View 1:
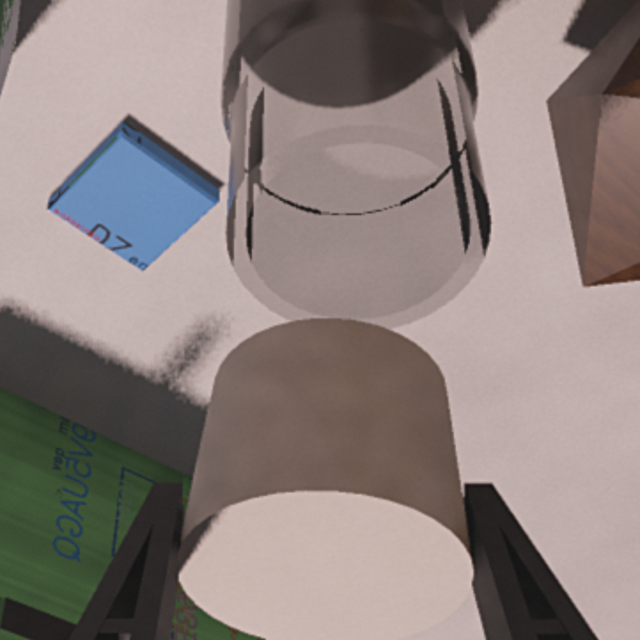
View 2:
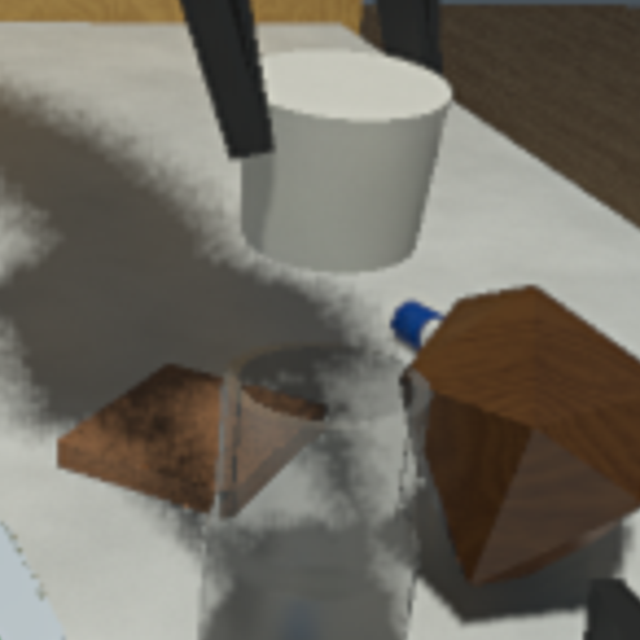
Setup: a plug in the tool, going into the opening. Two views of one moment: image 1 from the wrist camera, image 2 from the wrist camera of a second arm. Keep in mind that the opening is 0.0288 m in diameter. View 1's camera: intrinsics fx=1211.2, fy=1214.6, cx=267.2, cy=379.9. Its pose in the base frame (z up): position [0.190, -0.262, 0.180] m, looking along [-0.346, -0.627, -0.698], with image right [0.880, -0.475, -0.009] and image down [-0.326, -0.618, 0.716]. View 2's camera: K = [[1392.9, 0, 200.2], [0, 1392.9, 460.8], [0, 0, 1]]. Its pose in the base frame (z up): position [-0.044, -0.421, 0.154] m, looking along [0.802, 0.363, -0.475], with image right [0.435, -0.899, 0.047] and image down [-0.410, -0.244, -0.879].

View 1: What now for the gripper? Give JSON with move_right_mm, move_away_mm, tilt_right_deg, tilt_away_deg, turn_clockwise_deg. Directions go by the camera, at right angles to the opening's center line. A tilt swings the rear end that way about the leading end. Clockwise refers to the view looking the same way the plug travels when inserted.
{"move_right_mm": 4.4, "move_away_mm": -1.5, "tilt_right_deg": 3, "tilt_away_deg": -4, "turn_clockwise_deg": 0}
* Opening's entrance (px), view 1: (357, 237)
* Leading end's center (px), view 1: (329, 397)
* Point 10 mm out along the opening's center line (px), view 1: (361, 289)
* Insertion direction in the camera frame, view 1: [0.01, -0.72, 0.70]
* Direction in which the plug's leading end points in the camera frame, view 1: [0.06, -0.77, 0.64]
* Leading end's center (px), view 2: (328, 234)
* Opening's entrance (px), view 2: (326, 382)
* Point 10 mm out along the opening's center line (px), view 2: (332, 326)
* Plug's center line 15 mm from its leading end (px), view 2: (339, 139)
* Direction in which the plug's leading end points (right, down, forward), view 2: [-0.05, 0.83, 0.55]
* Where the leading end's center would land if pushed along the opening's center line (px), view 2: (313, 392)
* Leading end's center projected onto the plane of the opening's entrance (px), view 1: (324, 248)
